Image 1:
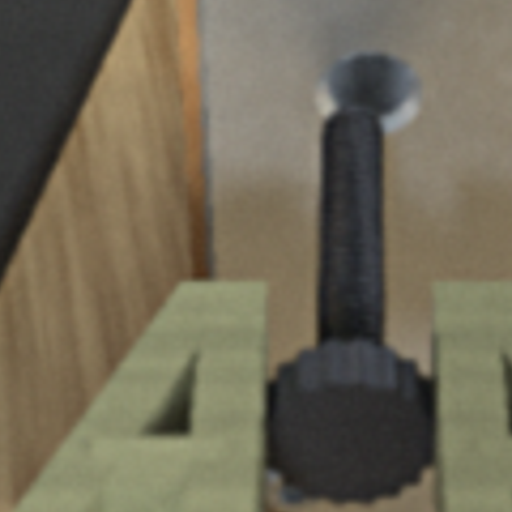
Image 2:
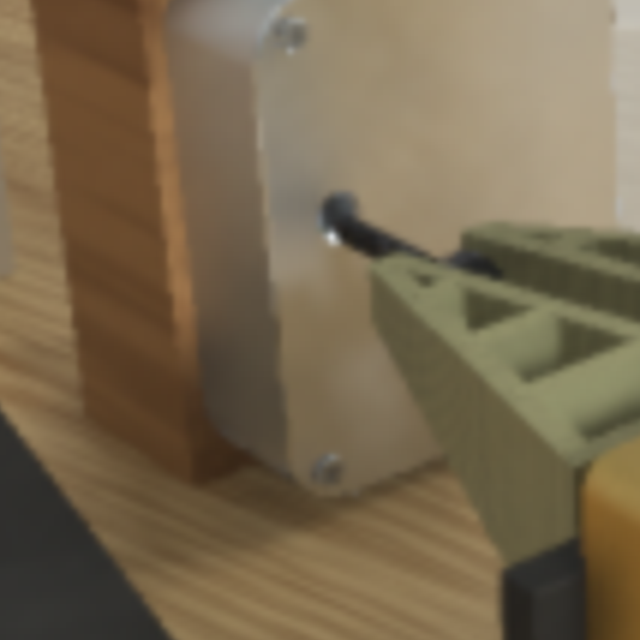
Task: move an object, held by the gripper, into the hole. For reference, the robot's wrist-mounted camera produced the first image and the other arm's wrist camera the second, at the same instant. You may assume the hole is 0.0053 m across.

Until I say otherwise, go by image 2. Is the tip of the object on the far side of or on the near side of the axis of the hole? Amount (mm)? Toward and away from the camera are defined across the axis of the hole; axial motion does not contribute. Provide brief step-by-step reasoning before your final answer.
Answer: Image 2: tip at (345, 228), hole at (339, 216)
Image 1: tip at (352, 128), hole at (369, 93)
Let g be the gap along the axis, d the offset away from image 2's camera, and s the offset downward in image 2
s ≈ 1.0 mm
In image 2 it looks 1.4 mm out along the axis: 0.64 g + 0.77 d = 1.4
In image 1 it looks -1.1 mm across the axis (right is positive): 0.78 d - 0.63 s = -1.1
Solving: g = 2.9 mm, d = -0.6 mm
Answer: near side, 0.6 mm
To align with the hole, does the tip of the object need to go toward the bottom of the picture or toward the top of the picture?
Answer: up
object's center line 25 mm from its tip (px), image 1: (349, 422)
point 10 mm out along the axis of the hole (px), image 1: (370, 197)
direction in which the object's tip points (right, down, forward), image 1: [0.01, -0.59, 0.80]
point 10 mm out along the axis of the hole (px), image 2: (385, 239)
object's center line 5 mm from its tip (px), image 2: (368, 240)
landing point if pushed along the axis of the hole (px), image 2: (332, 221)
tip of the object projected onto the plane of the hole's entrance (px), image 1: (352, 99)
